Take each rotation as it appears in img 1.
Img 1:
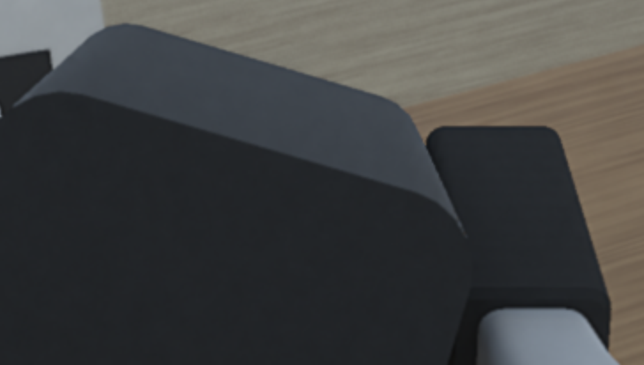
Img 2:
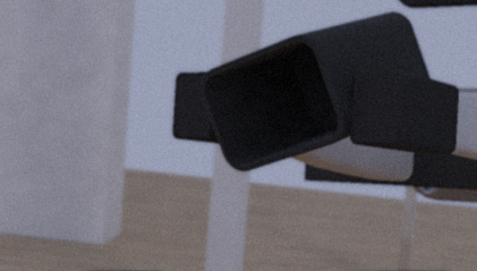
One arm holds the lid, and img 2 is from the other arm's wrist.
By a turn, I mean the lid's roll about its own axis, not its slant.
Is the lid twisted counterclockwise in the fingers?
no
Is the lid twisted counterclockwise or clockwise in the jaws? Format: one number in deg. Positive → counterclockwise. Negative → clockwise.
-17
